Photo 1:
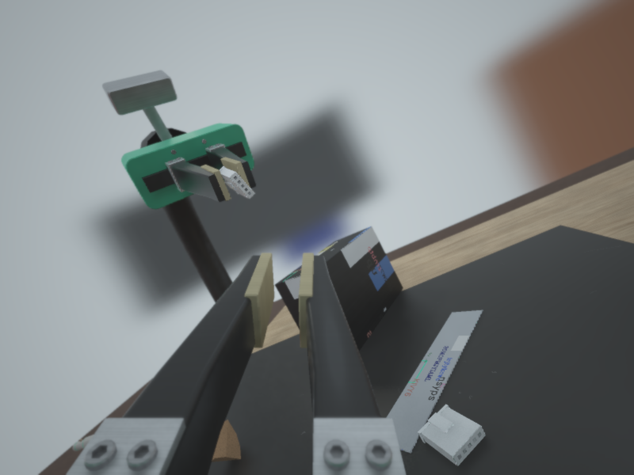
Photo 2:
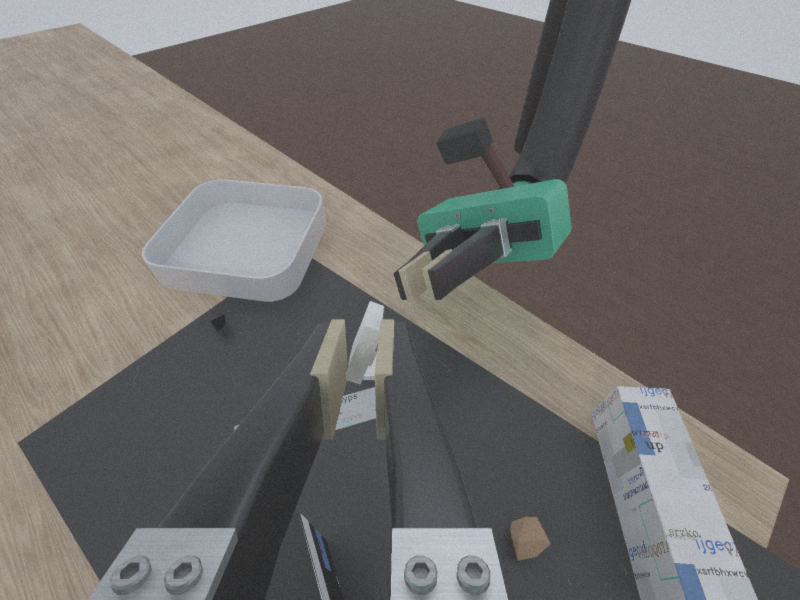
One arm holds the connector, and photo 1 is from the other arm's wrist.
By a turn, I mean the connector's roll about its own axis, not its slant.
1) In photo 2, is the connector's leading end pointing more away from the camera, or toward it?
away
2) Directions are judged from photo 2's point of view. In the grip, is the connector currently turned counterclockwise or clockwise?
clockwise
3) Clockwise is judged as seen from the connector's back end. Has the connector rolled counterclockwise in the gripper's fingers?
no
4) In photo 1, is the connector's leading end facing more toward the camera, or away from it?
toward
